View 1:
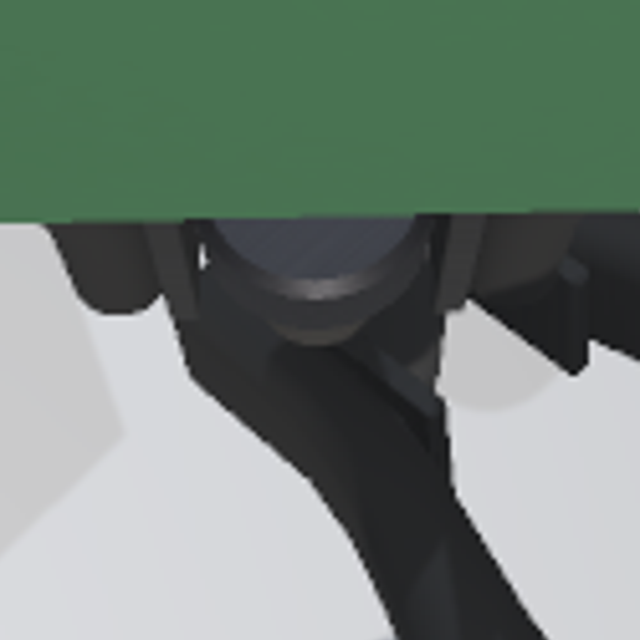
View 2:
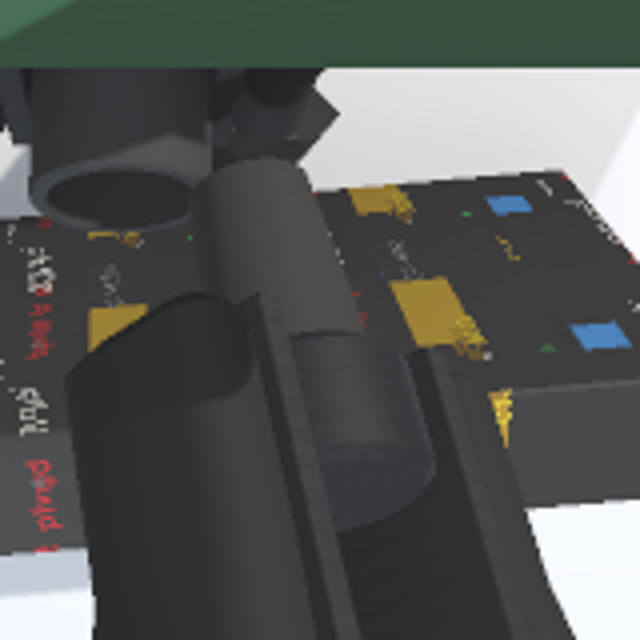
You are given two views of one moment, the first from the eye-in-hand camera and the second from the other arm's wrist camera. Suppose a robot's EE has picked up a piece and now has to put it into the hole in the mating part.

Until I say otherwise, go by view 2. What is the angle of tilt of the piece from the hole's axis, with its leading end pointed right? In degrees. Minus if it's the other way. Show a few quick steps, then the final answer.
Leading end at (248, 192)
10 mm back along its center line: (274, 298)
If it were straight, that would be at (254, 307)
The difference has a component of 18.9 px right
At about 12.54 px/mm, that's 18.9 / 12.54 = 1.5 mm
Its tail end leans asin(1.5 / 10) = 9° that way, so its leading end points left
Answer: -9
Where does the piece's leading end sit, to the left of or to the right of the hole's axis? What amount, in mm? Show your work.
Leading end at (248, 192), hole at (121, 200)
Gap along the axis ≈ 1.2 mm
Pushed straight in, it lands at (248, 179)
Its miss has a component of 127.5 px right
Scale that way ≈ 11.76 px/mm
Offset = 127.5 / 11.76 = 10.8 mm
Answer: right, 10.8 mm
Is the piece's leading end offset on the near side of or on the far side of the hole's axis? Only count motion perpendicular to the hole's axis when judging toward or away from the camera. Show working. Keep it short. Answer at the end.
View 2: leading end at (248, 192), hole at (121, 200)
View 1: leading end at (316, 287), hole at (369, 187)
Let g be the gap along the axis, d the offset away from view 2's camera, and s the offset to the right in view 2
s ≈ 10.8 mm
In view 2 it looks -0.6 mm out along the axis: 0.92 g + 0.39 d - 0.02 s = -0.6
In view 1 it looks -4.1 mm across the axis (right is positive): -0.76 d - 0.64 s = -4.1
Solving: g = 1.2 mm, d = -3.7 mm
Answer: near side
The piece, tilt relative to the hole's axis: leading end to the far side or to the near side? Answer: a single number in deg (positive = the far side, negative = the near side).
8
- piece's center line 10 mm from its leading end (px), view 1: (315, 250)
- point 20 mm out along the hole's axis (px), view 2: (123, 431)
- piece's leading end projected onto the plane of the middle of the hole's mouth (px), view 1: (316, 293)
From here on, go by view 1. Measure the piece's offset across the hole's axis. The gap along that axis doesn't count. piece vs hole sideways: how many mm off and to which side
4.3 mm, left
